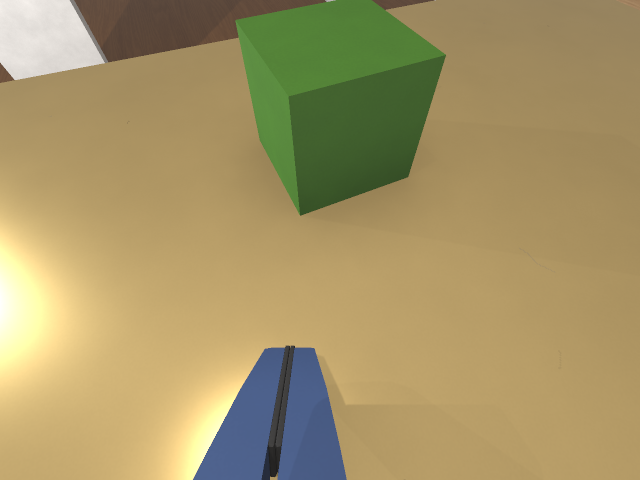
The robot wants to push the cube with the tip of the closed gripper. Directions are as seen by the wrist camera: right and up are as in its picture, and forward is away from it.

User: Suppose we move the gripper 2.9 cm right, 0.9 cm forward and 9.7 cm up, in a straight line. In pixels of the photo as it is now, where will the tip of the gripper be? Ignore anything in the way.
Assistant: (375, 67)

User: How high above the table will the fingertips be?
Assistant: 5.6 cm

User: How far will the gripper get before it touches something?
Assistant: About 8.5 cm

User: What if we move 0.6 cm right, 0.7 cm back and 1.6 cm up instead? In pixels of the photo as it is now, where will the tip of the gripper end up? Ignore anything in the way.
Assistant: (309, 311)

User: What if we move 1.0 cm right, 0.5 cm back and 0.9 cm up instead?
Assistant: (321, 333)
